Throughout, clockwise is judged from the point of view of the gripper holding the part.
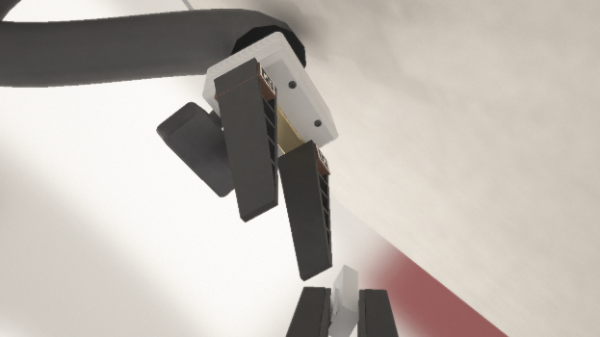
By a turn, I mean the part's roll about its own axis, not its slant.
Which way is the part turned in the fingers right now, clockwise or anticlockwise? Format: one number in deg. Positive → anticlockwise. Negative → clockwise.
-26.8
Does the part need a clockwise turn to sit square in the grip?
No
